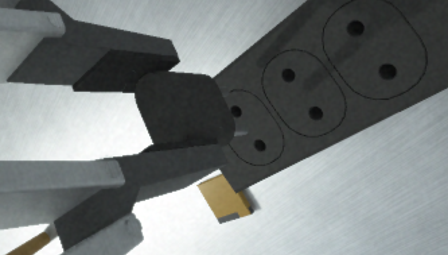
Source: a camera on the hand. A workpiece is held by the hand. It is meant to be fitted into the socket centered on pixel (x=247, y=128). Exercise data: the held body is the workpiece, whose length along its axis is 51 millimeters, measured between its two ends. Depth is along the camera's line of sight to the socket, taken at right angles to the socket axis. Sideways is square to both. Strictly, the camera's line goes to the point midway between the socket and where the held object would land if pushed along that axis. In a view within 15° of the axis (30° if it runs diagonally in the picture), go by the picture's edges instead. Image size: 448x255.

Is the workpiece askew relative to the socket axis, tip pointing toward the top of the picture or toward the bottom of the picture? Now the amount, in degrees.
16° down

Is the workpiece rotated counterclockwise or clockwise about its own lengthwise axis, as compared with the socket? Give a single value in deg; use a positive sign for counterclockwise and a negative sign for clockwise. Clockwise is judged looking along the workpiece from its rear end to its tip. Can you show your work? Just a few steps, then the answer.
Across its tip, its midline runs from [223, 87] to [246, 134]
Matched to the socket, that would run from [223, 87] to [246, 134]
So it's rolled about 0°
So: 0

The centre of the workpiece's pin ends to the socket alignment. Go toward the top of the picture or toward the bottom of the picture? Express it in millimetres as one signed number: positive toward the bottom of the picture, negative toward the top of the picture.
9.8

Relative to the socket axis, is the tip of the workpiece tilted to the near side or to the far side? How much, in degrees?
12° to the far side

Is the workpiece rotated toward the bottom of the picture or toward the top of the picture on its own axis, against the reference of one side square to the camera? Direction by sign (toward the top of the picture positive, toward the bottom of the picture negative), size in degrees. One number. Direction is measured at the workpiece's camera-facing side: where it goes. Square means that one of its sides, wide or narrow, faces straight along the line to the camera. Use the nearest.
28

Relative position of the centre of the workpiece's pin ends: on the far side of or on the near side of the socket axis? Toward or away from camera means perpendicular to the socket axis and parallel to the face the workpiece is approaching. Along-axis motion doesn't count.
near side

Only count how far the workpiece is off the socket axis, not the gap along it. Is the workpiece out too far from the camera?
No
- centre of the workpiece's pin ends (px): [235, 110]
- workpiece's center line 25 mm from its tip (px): [201, 111]
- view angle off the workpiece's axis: 31°
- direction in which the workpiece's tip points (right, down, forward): [0.66, -0.04, 0.75]
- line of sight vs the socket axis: 39°
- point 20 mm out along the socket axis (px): [224, 146]
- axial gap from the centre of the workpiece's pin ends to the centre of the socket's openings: 11.0 mm
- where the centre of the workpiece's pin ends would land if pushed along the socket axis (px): [248, 101]
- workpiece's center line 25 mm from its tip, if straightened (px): [202, 132]
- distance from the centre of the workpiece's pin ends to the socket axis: 13.3 mm
